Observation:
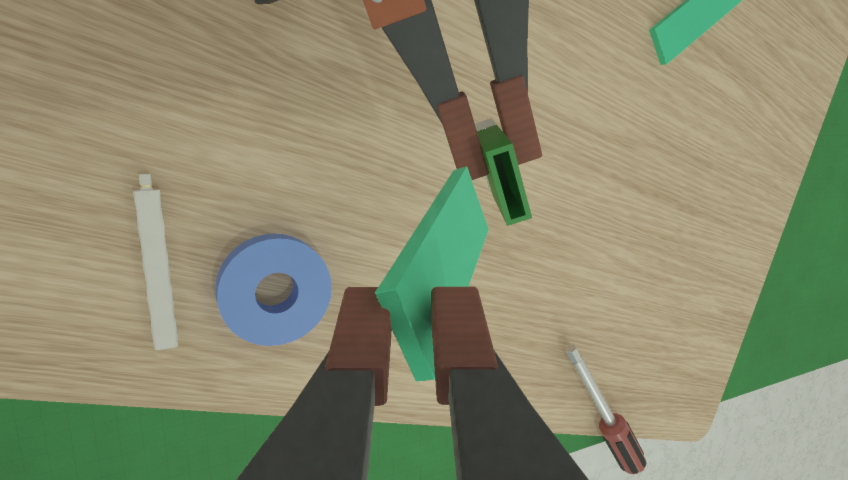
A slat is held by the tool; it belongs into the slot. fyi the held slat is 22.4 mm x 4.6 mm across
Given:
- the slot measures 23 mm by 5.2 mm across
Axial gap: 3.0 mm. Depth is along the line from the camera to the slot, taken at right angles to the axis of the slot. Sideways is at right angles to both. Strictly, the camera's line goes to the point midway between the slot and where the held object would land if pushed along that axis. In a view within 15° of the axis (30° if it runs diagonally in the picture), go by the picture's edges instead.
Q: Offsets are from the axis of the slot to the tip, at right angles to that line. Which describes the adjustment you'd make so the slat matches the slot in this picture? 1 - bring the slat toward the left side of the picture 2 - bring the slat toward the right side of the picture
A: 2
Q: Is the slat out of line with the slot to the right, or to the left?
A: left
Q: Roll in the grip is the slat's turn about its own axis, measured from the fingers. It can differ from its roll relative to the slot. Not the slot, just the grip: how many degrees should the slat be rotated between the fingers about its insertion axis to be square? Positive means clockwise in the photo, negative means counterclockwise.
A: 22°
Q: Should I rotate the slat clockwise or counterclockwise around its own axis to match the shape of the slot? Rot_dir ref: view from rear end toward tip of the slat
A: clockwise
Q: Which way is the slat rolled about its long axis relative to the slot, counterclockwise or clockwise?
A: counterclockwise
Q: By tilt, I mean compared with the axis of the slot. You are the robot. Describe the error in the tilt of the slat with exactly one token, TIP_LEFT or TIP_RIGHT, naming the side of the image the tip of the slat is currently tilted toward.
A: TIP_RIGHT
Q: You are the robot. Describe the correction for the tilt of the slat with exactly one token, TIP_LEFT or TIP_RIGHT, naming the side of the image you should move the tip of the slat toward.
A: TIP_LEFT
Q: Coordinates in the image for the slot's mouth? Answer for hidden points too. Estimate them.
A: (509, 186)
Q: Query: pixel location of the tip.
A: (471, 200)
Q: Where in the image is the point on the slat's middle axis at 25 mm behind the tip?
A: (455, 234)
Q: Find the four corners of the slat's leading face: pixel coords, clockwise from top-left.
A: (453, 169), (467, 166), (489, 229), (475, 232)
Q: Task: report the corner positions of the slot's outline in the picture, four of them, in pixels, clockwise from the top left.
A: (492, 155), (508, 150), (526, 215), (510, 219)
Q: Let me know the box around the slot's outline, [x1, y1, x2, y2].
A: [492, 150, 526, 219]
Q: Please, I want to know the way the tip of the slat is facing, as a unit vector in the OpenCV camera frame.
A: [0.26, -0.45, 0.86]
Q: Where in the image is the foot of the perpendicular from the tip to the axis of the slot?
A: (511, 189)
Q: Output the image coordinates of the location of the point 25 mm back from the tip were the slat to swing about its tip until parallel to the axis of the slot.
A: (482, 230)
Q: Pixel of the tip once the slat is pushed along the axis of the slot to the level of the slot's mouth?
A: (470, 197)
